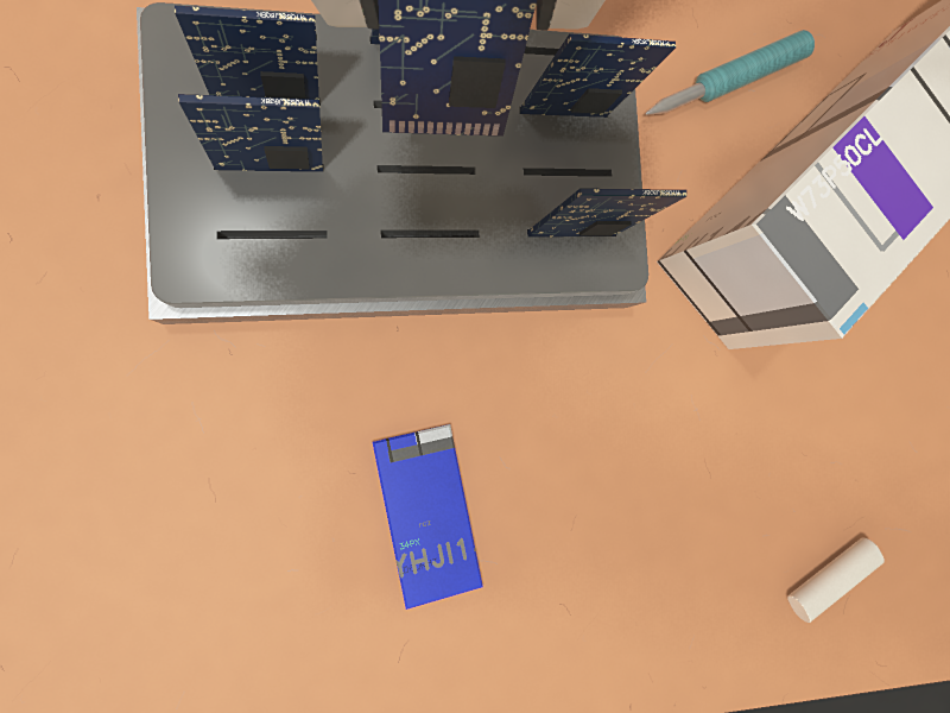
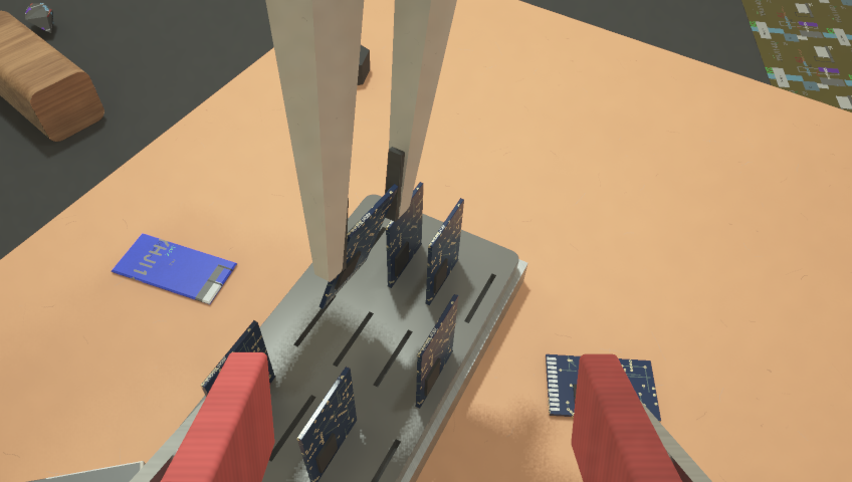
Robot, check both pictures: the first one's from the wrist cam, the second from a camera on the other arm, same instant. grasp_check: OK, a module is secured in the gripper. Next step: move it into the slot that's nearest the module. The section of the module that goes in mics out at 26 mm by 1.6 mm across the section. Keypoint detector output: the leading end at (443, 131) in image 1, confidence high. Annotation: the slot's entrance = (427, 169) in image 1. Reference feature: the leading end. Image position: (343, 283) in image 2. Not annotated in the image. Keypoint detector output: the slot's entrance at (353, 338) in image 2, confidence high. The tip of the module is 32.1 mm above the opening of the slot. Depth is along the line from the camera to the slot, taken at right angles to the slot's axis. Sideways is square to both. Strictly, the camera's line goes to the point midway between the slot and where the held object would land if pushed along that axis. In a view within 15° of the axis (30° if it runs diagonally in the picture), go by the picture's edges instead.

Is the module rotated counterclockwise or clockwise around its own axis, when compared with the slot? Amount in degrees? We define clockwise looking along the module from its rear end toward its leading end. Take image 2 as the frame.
clockwise, 3°
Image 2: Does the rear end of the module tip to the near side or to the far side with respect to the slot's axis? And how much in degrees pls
near side, 6°
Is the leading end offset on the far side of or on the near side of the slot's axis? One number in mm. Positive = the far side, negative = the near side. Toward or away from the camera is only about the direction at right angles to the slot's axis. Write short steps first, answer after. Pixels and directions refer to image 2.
Image 2: leading end at (343, 283), slot at (353, 338)
Image 1: leading end at (443, 131), slot at (427, 169)
Let g be the gap along the axis, d the offset away from image 2's camera, and s the offset to the right in image 2
s ≈ -1.5 mm
In image 2 it looks 19.1 mm out along the axis: 0.52 g + 0.86 d = 19.1
In image 1 it looks 8.7 mm out along the axis: 0.36 g - 0.83 d + 0.42 s = 8.7
Solving: g = 32.2 mm, d = 2.7 mm
Final answer: 2.7
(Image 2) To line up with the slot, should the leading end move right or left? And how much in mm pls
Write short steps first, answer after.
Leading end at (343, 283), slot at (353, 338)
Gap along the axis ≈ 32.1 mm
Pushed straight in, it lands at (349, 332)
Its miss has a component of 3.9 px left
Scale that way ≈ 2.65 px/mm
Offset = 3.9 / 2.65 = 1.5 mm
Final answer: right, 1.5 mm
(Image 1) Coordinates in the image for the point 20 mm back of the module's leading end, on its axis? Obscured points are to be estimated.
(451, 60)
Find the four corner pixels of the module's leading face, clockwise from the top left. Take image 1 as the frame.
(382, 126), (502, 130), (503, 136), (382, 133)
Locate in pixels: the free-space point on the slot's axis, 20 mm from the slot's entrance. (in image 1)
(439, 140)
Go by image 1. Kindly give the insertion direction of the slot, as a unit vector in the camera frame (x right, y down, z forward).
[-0.22, 0.05, 0.97]
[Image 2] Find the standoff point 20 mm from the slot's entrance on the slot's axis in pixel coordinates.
(350, 309)
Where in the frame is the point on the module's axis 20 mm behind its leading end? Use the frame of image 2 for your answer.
(356, 251)
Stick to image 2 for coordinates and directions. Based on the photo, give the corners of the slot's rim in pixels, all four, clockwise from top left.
(369, 311), (373, 313), (337, 366), (332, 364)
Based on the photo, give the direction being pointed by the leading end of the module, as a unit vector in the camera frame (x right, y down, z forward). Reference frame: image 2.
[-0.31, 0.55, 0.77]
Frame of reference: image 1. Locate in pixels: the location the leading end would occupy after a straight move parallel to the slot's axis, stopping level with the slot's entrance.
(422, 180)
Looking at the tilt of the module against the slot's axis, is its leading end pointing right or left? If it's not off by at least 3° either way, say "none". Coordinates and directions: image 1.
right
